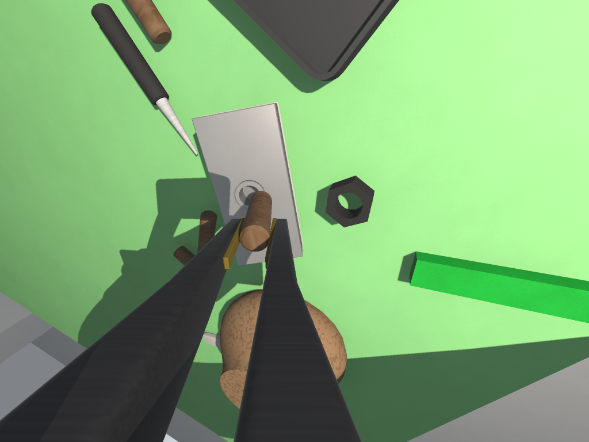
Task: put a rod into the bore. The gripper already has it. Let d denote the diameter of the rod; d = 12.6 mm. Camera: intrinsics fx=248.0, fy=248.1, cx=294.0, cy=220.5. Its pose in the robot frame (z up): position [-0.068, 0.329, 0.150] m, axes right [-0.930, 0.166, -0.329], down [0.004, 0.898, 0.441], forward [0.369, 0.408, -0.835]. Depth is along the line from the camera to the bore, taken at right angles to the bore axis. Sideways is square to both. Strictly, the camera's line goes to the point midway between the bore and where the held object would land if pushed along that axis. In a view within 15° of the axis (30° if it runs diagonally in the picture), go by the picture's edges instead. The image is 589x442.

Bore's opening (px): (249, 195)
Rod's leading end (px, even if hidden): (261, 200)
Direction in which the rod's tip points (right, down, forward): [-0.06, -0.41, 0.91]
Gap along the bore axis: 2.9 mm
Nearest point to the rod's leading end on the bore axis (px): (248, 197)

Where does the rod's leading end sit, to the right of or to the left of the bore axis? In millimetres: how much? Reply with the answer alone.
Right, 7.4 mm

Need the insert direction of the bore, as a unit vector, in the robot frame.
[0.33, 0.00, -0.94]

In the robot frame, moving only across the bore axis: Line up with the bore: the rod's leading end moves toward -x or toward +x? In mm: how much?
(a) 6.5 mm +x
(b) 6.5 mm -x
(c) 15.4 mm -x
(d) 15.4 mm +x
a

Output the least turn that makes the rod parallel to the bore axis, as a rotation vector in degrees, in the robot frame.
[0, 4, 0]

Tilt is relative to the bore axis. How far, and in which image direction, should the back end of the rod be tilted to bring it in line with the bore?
3° to the left

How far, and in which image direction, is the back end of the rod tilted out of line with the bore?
3° to the right
